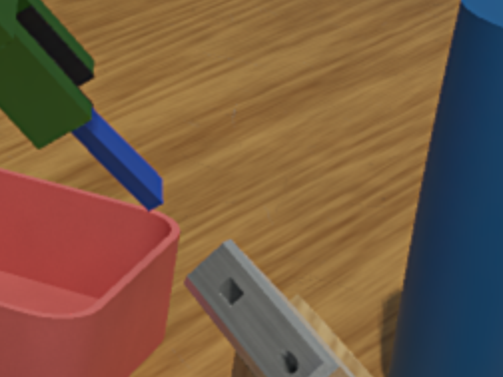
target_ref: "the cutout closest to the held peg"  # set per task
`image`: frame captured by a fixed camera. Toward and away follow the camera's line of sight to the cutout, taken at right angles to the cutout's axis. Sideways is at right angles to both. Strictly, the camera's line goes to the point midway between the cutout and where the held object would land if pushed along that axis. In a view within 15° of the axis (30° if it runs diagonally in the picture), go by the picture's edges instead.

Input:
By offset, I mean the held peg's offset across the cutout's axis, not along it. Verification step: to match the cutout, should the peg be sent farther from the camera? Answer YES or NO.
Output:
YES

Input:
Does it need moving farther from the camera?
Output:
Yes.

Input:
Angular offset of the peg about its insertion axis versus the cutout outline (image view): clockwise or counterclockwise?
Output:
clockwise

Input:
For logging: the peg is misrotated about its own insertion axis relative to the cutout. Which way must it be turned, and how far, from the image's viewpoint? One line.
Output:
counterclockwise 24 degrees

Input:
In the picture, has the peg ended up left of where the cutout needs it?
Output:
No

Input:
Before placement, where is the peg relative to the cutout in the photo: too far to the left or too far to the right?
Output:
It's too far to the right.
